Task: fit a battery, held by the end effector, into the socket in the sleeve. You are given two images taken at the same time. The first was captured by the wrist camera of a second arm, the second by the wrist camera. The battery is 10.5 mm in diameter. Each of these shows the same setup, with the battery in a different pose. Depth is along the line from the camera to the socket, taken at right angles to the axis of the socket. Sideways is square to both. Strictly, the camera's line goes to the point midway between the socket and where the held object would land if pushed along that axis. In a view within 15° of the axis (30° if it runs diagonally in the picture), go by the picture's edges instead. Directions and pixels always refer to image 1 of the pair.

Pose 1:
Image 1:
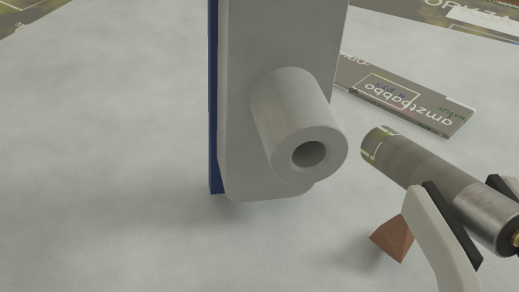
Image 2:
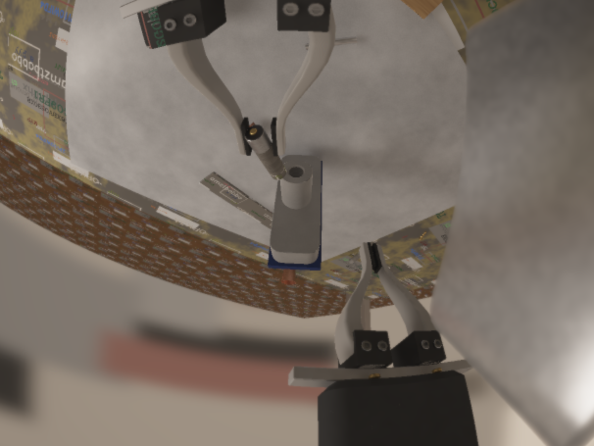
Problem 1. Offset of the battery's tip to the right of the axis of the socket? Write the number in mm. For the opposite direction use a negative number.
18.1

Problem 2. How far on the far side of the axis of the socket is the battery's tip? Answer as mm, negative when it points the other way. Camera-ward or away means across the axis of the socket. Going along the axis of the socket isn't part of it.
-13.4
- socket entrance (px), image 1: (310, 156)
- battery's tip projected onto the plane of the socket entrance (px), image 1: (351, 100)

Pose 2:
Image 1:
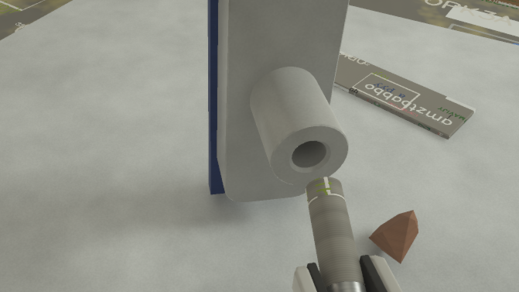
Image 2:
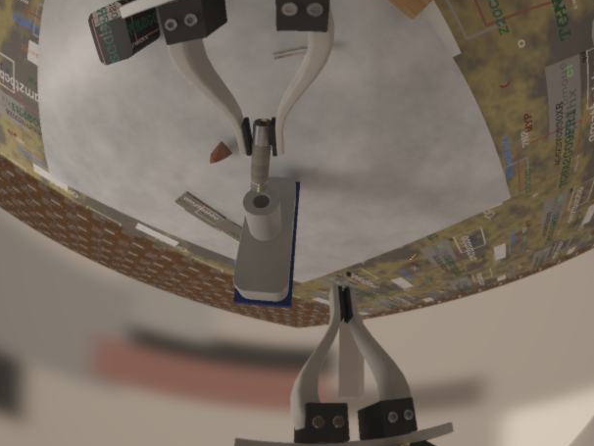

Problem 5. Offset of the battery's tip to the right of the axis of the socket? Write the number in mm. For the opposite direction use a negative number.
0.0

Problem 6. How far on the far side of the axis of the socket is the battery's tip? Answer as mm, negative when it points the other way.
-0.1
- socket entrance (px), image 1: (310, 156)
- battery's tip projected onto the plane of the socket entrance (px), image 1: (310, 156)

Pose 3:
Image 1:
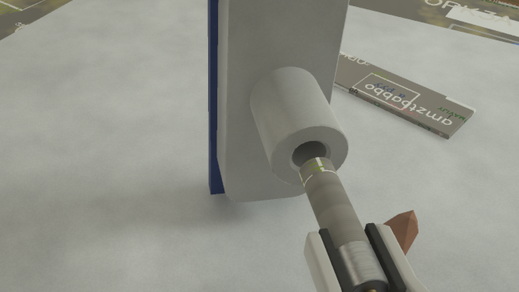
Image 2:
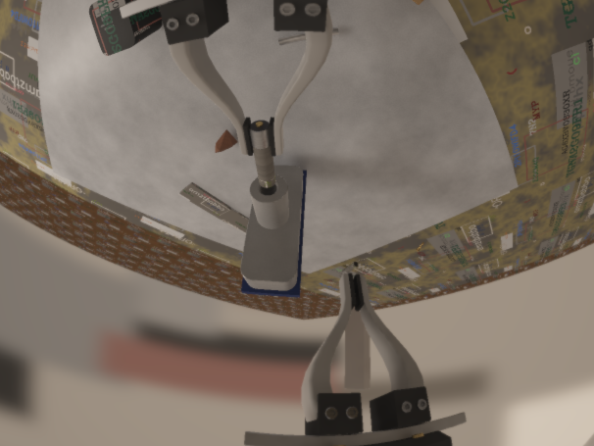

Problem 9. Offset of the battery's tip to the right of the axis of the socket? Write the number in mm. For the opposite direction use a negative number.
0.0

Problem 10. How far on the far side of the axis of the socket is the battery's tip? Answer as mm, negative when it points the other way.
0.0
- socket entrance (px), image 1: (310, 156)
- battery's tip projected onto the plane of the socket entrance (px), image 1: (310, 156)

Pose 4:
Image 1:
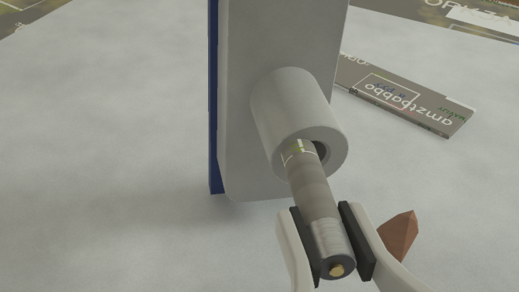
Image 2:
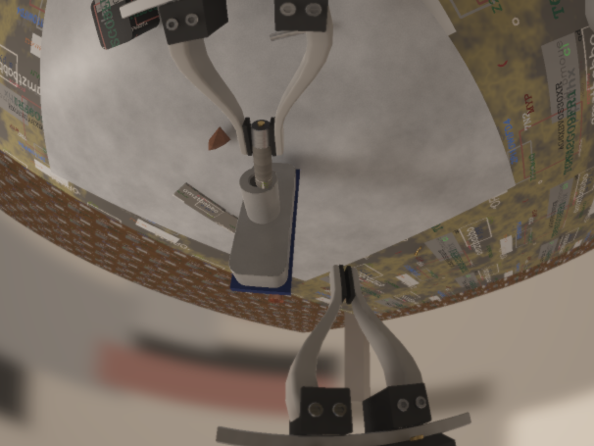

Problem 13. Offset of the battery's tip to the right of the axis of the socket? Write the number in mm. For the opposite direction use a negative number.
-2.8

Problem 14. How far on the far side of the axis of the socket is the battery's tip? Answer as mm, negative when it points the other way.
-4.7
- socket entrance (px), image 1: (310, 156)
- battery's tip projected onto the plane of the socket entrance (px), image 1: (297, 150)

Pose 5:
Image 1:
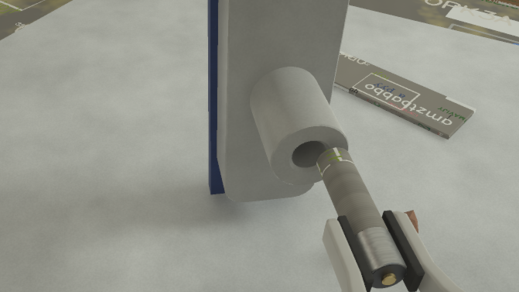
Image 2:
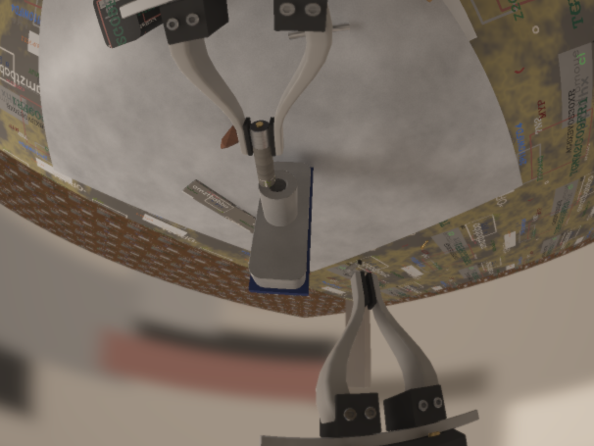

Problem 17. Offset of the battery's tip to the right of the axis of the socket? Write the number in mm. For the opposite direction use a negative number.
5.9

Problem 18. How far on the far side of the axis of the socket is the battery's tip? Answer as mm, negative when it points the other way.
3.1
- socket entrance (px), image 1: (310, 156)
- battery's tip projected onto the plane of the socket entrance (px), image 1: (330, 155)

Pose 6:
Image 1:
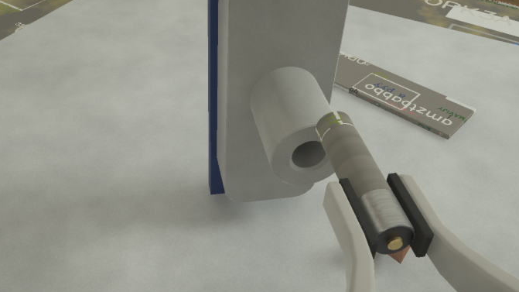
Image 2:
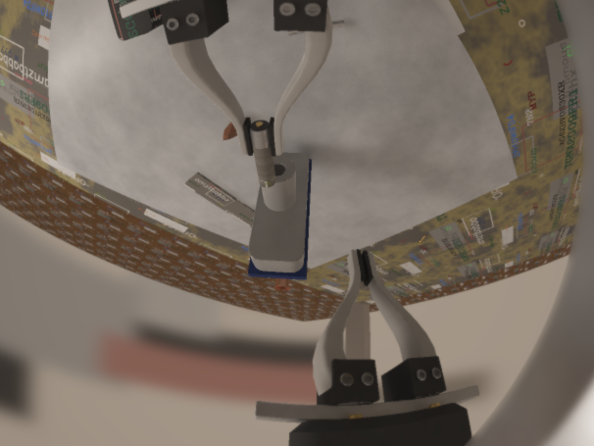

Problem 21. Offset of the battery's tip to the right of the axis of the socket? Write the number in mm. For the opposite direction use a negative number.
10.1

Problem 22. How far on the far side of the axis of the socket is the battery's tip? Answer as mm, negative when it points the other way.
-10.1
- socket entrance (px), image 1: (310, 156)
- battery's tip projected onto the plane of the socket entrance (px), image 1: (330, 121)
